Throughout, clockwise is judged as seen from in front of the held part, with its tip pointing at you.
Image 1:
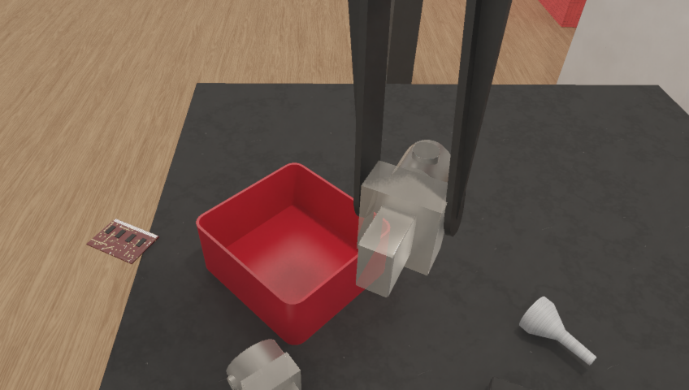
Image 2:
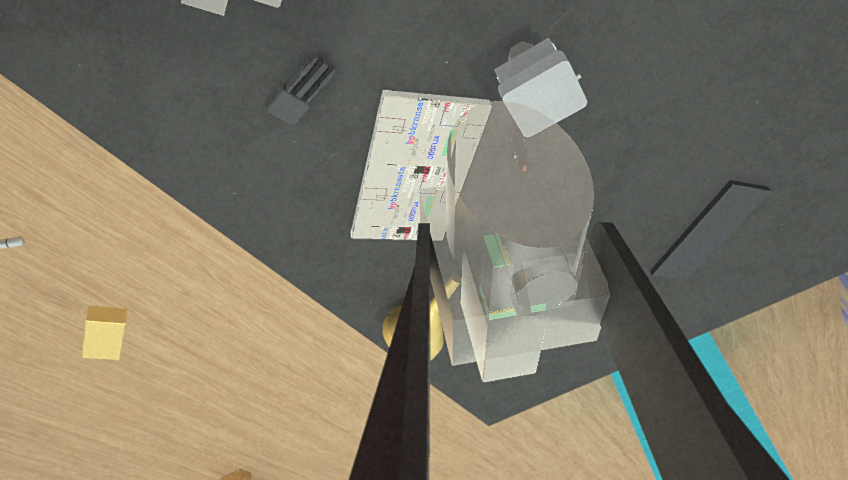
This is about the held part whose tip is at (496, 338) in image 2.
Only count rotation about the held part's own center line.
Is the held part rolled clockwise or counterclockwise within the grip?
Clockwise
